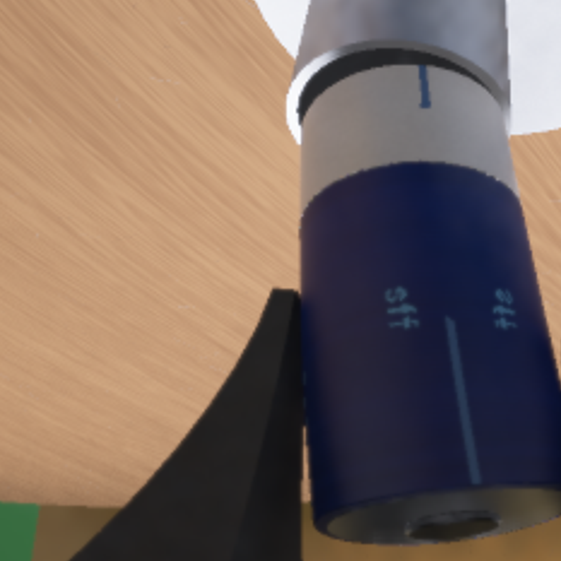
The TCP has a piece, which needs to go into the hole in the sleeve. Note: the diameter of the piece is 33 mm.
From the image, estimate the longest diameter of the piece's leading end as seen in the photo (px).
203

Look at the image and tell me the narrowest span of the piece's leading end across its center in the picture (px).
131

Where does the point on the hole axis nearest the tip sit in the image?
[397, 132]

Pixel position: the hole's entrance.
[398, 123]

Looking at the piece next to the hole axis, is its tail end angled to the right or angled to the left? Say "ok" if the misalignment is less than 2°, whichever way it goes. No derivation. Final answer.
right

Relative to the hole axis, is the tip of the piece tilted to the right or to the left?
left

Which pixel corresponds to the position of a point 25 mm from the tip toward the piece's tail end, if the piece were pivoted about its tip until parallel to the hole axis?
[395, 270]

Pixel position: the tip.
[403, 135]

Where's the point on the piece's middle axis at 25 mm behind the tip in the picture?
[416, 270]

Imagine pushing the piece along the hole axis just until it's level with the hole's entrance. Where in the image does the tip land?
[403, 126]
